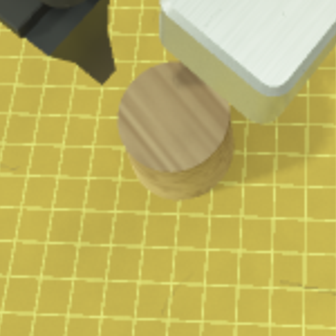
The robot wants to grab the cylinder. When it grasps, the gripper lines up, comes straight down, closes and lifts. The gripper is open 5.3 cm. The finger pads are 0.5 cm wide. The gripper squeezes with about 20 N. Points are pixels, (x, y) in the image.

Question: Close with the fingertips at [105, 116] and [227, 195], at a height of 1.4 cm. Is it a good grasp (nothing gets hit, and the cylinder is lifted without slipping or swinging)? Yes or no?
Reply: Yes
